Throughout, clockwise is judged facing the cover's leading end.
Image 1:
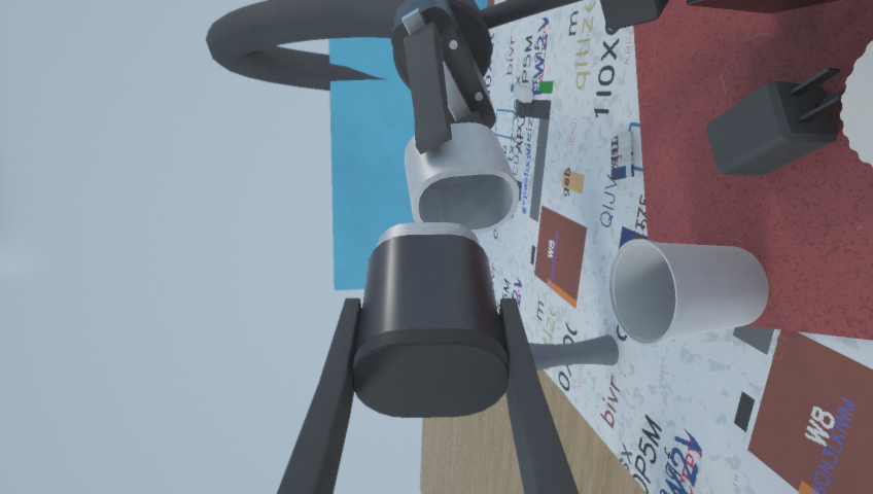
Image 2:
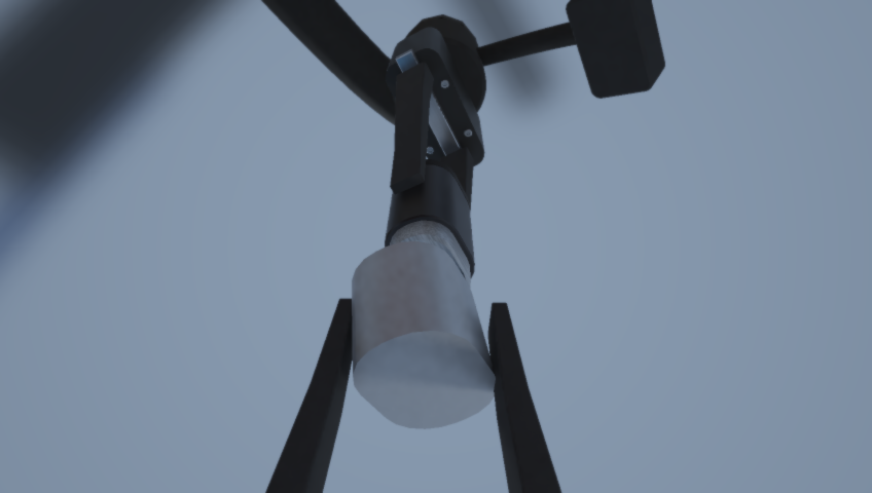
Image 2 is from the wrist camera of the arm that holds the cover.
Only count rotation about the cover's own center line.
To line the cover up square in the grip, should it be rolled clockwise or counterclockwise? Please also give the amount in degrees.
27° counterclockwise
